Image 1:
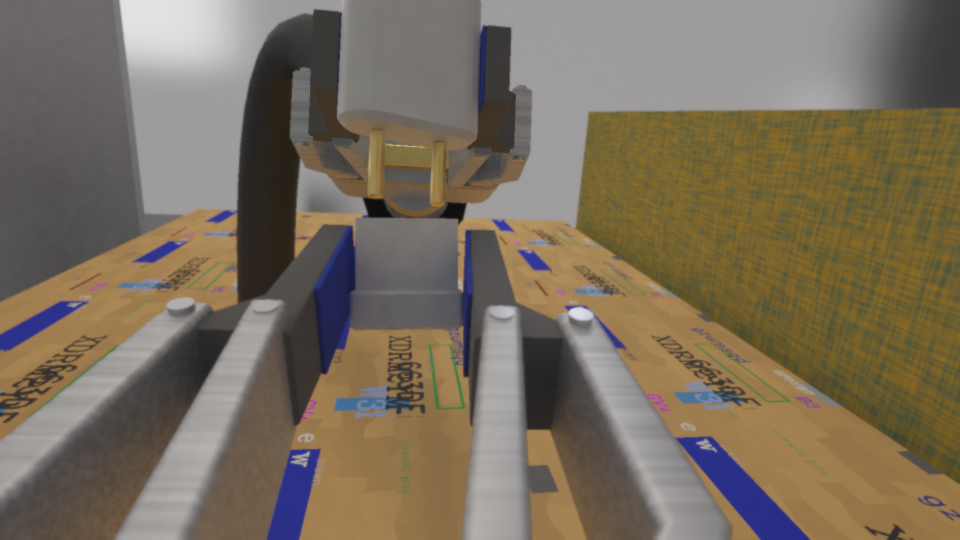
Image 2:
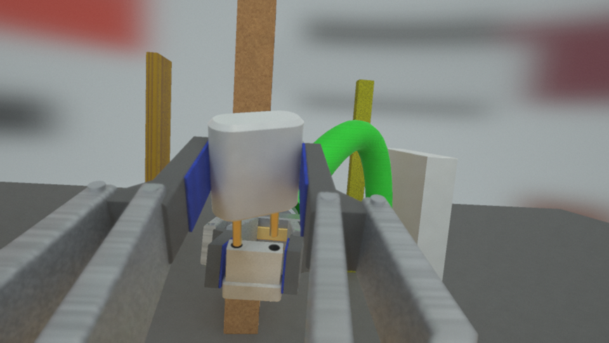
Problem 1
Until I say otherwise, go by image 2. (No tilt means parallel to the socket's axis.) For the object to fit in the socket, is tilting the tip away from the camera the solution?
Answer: No
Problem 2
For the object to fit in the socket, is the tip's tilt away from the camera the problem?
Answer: Yes
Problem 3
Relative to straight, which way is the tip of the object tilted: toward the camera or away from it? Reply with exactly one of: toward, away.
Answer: away
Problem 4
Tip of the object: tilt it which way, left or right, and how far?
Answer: 2° to the left
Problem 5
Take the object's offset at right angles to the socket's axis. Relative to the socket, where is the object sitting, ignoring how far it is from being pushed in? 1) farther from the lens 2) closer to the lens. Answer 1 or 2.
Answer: 2
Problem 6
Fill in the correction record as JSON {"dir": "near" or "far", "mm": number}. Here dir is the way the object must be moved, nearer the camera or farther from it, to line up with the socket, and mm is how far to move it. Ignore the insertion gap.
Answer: {"dir": "far", "mm": 1.9}
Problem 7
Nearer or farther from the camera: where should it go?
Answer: farther
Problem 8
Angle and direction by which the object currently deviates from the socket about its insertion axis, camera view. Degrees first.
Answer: 25° counterclockwise
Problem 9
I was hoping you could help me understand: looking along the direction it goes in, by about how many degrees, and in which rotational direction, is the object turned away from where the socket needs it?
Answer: 25° counterclockwise
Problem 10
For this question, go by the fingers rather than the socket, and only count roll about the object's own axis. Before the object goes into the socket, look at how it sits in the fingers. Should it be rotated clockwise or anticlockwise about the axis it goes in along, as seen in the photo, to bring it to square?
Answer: It should be rotated clockwise.
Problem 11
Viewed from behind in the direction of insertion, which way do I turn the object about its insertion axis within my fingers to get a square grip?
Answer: Clockwise
